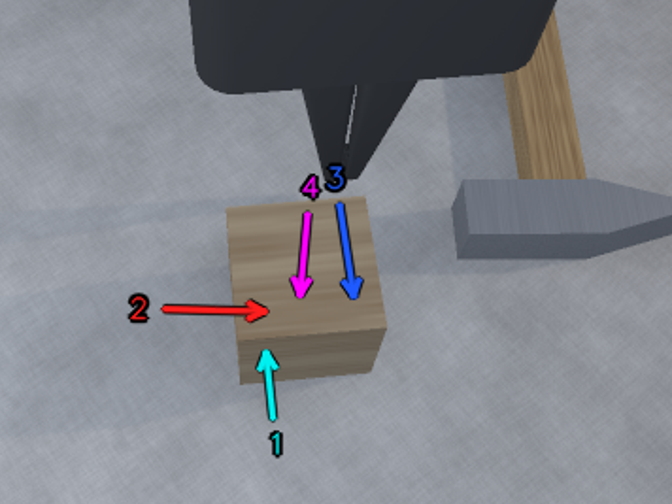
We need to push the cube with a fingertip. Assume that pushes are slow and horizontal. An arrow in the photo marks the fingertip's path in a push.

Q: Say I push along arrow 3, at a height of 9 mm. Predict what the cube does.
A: It slides, and turns clockwise by about 20° (seen from above).
